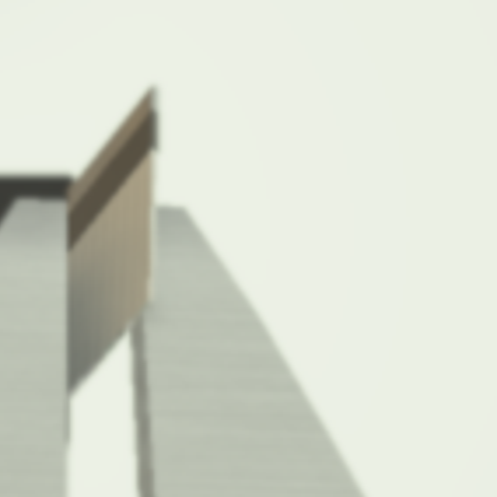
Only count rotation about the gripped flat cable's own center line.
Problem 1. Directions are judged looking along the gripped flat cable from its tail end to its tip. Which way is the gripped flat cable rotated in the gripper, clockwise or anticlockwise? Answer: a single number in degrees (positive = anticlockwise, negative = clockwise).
-32
